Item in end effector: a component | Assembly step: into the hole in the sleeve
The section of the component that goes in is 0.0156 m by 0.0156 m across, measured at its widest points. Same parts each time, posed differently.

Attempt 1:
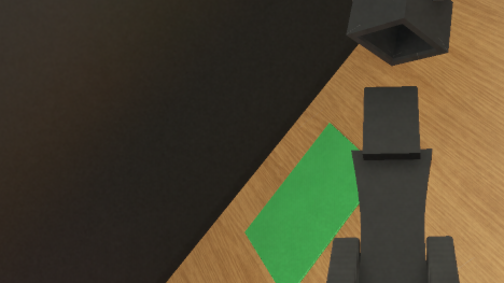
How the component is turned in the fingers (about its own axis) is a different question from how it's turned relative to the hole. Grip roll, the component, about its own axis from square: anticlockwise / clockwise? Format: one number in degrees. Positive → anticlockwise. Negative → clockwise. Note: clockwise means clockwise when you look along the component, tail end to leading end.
0
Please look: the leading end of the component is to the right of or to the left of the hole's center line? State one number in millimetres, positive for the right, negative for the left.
0.7
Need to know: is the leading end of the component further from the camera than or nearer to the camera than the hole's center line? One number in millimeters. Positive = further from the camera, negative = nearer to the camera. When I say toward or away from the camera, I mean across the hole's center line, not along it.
5.3
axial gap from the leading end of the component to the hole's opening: 16.2 mm

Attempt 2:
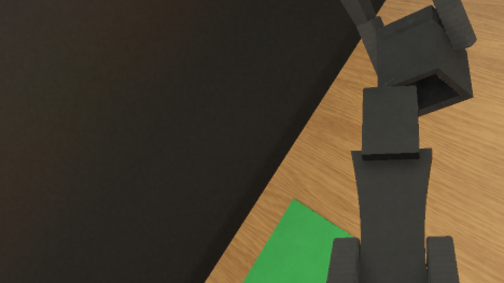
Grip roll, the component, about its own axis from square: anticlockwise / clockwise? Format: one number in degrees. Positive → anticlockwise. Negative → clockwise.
2
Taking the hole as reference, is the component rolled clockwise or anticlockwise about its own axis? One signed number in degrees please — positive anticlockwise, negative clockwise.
-31
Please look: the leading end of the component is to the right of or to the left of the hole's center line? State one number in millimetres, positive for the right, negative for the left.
-11.0
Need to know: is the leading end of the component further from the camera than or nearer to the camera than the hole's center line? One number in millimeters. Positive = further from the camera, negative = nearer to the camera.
-11.8
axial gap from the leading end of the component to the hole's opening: 7.7 mm

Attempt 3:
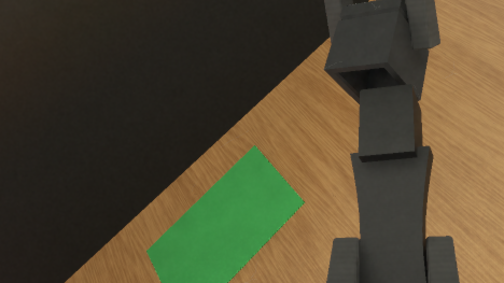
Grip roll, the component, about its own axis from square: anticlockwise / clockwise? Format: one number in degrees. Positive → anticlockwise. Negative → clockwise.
11
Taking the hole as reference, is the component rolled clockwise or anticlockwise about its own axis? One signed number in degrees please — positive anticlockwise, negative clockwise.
-16
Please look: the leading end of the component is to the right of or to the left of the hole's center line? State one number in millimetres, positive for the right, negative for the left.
6.5
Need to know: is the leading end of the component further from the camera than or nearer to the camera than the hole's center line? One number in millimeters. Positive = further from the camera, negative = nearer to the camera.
-3.4
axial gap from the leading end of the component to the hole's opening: 4.9 mm

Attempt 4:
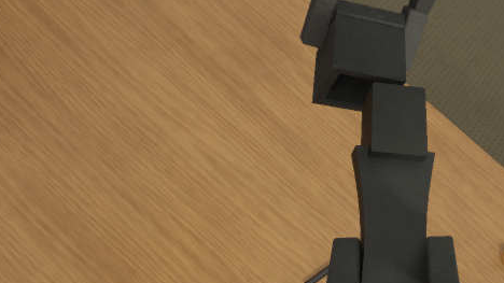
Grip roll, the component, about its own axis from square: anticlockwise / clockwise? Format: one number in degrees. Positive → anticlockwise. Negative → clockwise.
-15
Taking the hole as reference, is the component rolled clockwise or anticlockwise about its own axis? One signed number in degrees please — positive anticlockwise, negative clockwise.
8
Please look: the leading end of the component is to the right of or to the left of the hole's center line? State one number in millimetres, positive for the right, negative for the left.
10.6
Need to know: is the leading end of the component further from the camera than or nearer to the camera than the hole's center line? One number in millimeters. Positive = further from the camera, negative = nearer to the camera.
-2.9
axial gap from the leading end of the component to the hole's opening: 2.6 mm

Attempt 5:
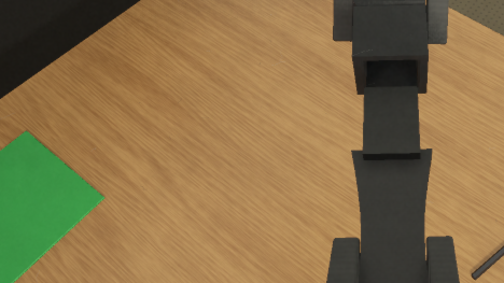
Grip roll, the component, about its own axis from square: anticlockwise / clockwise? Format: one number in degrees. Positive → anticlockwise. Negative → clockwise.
0
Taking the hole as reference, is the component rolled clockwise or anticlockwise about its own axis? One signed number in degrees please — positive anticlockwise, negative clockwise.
0
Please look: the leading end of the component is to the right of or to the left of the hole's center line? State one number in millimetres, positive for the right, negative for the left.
0.0
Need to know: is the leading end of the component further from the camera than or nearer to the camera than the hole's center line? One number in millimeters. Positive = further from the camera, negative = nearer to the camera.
0.0
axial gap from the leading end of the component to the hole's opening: 8.1 mm

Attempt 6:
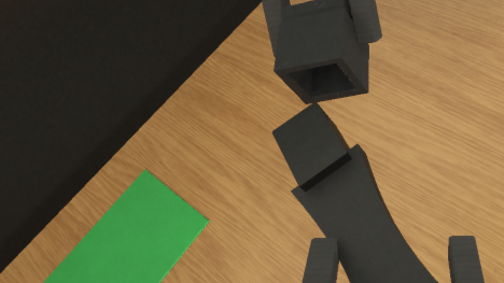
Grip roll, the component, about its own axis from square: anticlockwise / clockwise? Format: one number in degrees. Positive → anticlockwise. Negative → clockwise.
18
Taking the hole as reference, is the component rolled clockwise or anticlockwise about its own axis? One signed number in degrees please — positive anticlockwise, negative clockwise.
-2
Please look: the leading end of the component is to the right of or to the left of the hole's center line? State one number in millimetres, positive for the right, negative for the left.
-4.5
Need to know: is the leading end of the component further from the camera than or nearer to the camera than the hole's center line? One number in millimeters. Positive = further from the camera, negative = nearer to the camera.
2.5
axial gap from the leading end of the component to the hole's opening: 14.6 mm

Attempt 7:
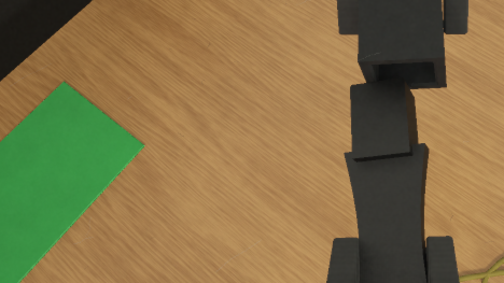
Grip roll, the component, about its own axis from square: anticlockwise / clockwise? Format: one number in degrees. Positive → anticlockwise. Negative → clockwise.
11
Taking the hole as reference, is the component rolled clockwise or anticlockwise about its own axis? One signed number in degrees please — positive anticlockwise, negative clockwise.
7
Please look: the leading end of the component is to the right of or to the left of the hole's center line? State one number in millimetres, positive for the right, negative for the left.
-6.2
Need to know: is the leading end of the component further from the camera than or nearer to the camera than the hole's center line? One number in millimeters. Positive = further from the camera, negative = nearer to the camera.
9.8
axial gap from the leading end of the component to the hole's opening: 0.6 mm
